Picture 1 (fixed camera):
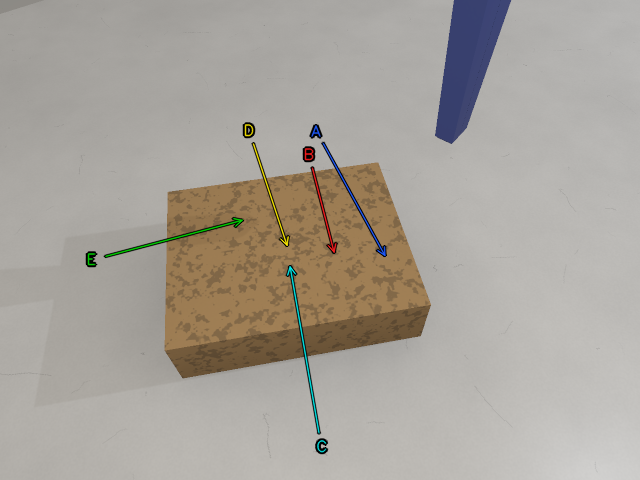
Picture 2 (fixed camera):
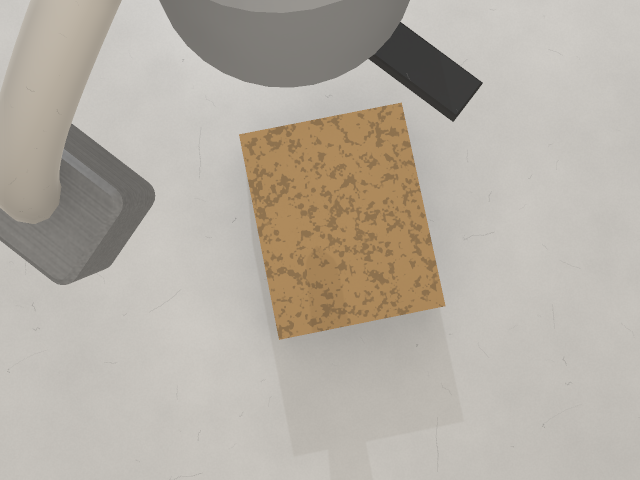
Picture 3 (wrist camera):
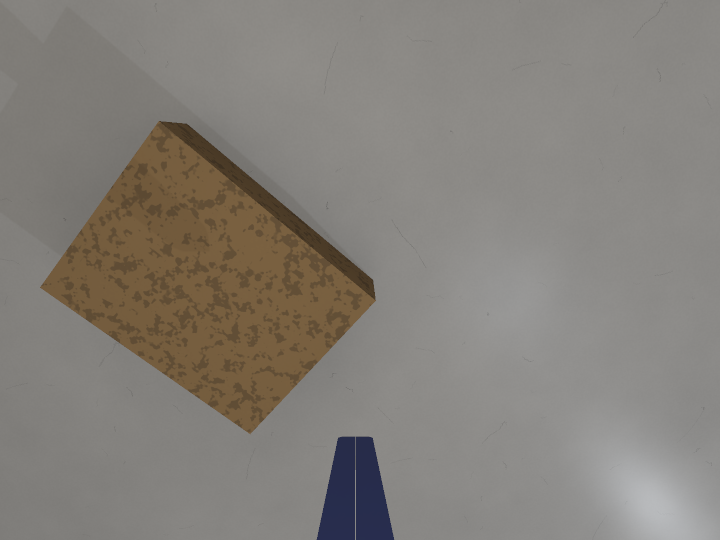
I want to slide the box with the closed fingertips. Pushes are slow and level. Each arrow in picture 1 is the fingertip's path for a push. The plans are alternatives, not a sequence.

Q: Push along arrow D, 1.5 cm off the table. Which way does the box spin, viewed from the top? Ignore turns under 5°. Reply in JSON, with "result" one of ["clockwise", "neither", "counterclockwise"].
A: {"result": "neither"}

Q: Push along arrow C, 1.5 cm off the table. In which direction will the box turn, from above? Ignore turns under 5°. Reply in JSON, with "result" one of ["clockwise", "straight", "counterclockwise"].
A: {"result": "straight"}
